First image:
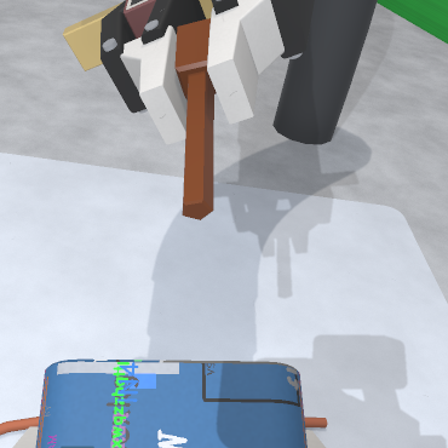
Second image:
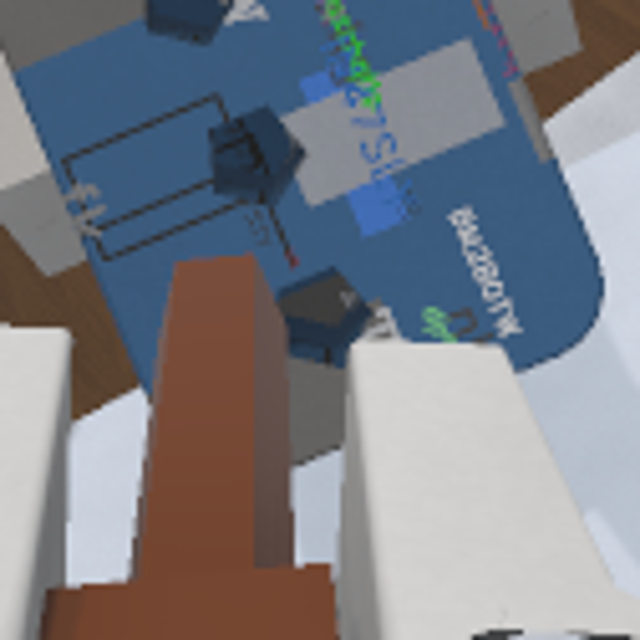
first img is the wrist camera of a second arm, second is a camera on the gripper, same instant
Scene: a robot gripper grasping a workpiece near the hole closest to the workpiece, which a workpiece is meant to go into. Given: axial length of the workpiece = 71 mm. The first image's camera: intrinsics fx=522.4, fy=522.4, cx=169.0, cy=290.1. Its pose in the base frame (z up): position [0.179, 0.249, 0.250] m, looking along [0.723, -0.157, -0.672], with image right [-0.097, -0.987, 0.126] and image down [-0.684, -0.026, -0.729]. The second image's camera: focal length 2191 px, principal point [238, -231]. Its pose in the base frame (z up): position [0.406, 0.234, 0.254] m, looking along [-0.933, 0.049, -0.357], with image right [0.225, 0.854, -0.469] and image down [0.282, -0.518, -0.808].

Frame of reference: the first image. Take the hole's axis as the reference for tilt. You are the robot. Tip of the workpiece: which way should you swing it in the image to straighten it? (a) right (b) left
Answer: a
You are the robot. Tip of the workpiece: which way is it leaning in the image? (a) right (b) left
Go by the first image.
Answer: b
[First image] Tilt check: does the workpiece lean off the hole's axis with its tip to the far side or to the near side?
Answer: near side
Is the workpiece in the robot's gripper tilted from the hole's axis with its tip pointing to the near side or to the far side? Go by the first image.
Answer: near side
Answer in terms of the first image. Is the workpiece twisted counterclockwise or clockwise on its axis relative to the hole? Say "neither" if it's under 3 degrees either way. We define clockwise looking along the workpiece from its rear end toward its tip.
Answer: clockwise
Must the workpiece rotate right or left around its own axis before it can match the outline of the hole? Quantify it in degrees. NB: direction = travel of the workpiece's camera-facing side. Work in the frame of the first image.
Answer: right, 17 degrees
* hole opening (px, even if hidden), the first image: [188, 410]
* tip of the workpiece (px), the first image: [196, 211]
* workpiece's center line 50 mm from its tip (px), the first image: [199, 79]
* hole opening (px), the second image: [254, 157]
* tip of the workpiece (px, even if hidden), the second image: [220, 307]
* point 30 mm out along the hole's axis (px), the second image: [254, 231]
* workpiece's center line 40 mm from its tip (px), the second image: [206, 604]
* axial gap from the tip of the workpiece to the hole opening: 49.2 mm
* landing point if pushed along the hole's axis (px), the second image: [229, 167]
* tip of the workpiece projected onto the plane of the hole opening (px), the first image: [199, 410]
